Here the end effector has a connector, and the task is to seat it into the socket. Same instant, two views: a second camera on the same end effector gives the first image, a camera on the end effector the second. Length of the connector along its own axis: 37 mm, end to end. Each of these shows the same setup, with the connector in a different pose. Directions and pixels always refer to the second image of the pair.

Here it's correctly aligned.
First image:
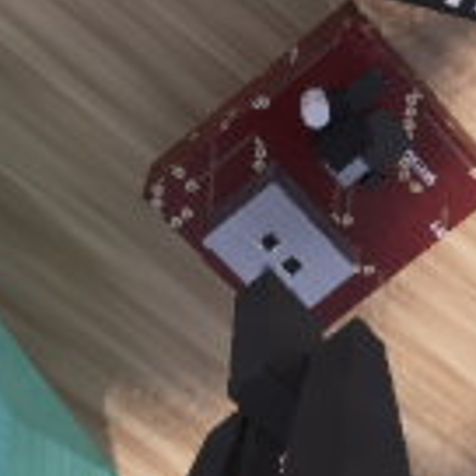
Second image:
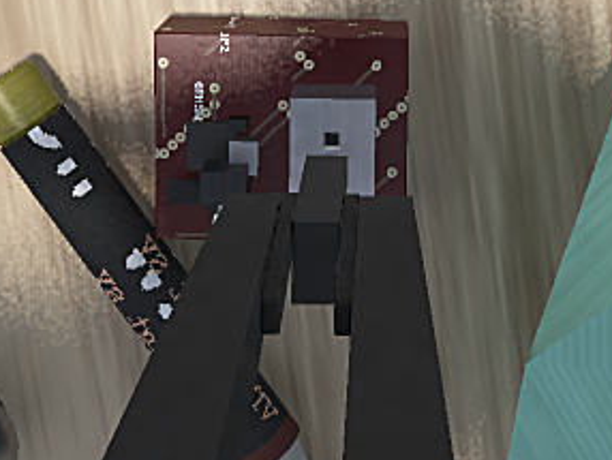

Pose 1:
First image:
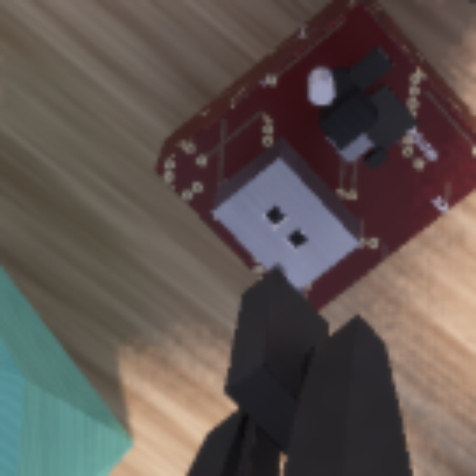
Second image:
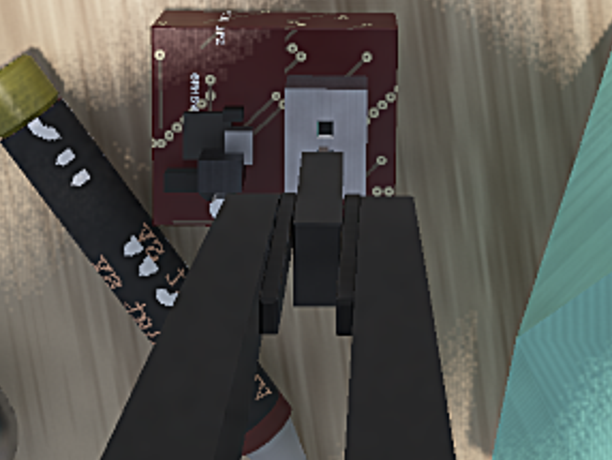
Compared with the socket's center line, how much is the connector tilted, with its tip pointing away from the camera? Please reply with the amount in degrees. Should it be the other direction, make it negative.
-2
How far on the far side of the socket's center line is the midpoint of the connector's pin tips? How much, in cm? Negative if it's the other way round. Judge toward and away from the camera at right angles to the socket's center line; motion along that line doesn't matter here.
-0.1
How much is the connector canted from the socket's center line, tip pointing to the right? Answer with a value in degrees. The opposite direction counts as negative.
0
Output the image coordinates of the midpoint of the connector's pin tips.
(323, 166)
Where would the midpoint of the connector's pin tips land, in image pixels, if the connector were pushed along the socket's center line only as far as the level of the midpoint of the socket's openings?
(325, 136)

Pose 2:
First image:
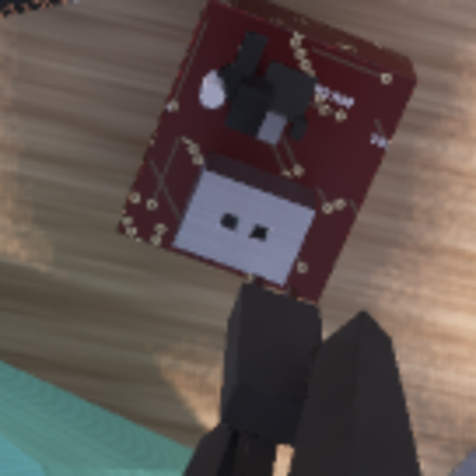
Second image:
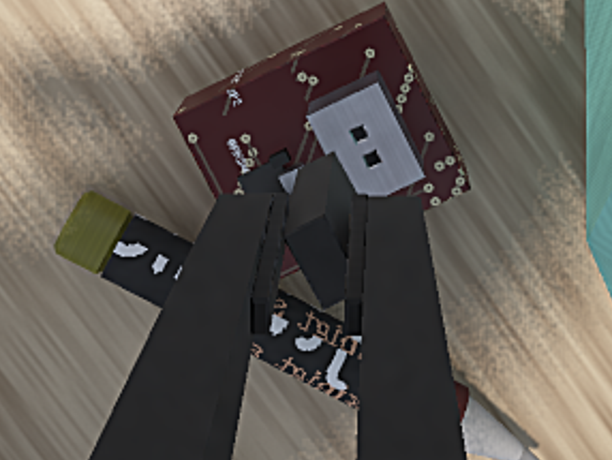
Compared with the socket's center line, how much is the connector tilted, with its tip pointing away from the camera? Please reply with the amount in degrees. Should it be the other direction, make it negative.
0
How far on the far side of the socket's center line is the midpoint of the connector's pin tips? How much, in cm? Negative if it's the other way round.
-0.2
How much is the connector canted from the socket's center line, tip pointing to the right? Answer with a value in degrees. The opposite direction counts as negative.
0
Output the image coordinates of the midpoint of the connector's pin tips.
(336, 172)
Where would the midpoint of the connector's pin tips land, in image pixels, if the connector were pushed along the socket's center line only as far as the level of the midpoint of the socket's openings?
(341, 131)

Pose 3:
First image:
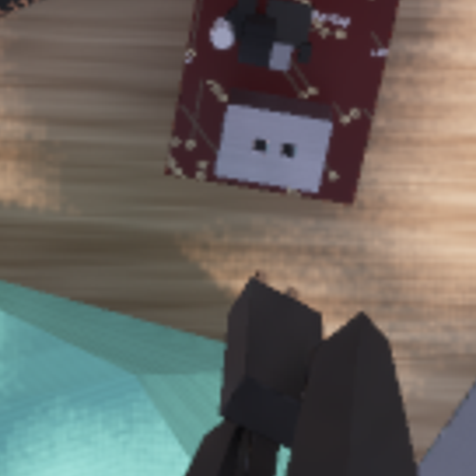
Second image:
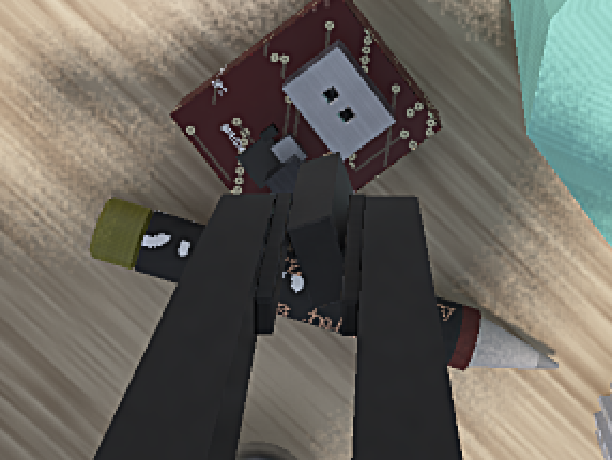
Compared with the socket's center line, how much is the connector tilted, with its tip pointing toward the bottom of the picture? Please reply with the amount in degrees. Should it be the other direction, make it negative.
-2
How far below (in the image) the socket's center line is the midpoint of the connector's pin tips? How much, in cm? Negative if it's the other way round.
-0.1
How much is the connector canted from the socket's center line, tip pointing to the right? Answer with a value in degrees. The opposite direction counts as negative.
0
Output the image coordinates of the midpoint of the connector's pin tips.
(334, 172)
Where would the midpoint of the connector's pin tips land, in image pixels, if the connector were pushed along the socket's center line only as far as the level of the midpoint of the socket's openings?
(344, 101)

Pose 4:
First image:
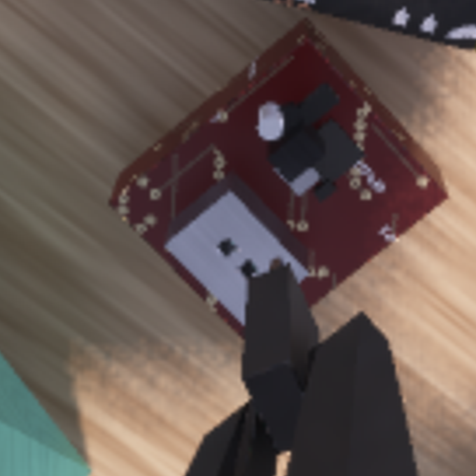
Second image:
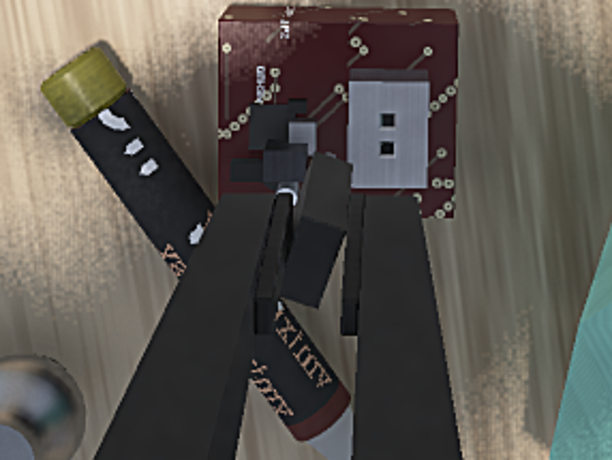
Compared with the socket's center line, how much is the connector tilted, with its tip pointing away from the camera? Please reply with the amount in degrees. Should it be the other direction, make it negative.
0
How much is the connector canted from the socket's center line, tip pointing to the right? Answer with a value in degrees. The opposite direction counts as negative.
0
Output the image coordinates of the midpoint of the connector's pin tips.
(324, 172)
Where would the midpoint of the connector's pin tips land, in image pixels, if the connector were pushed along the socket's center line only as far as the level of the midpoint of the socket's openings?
(330, 134)

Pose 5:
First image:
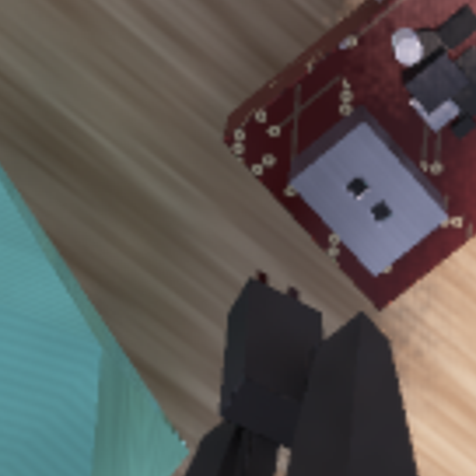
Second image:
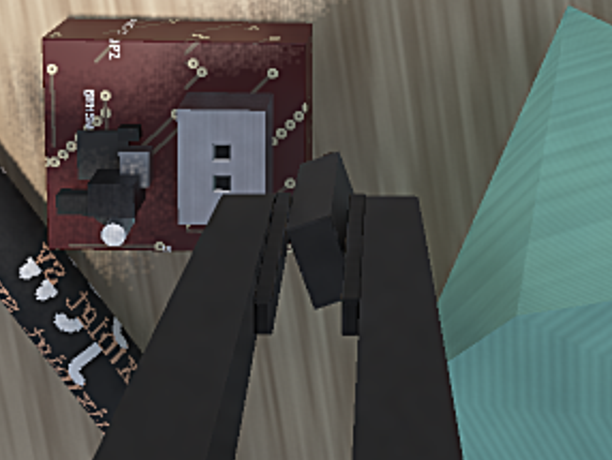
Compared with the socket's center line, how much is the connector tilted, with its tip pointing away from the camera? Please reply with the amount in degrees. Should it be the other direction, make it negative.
2
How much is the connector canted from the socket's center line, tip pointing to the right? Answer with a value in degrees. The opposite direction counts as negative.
0
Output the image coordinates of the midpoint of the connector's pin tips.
(334, 172)
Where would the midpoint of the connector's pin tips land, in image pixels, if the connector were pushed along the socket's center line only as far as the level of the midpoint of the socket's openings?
(335, 168)
